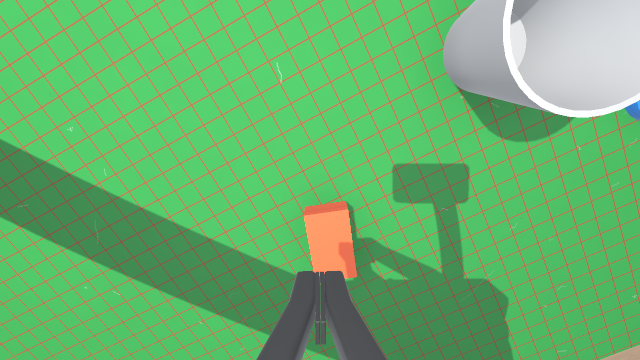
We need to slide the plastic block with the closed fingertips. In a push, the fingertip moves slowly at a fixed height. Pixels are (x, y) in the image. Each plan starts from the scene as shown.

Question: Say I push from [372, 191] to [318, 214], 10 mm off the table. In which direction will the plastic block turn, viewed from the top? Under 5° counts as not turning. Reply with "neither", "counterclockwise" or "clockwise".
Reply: counterclockwise

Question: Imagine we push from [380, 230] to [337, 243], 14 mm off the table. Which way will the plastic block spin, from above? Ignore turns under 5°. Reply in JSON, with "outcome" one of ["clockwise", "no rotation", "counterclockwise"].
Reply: {"outcome": "no rotation"}
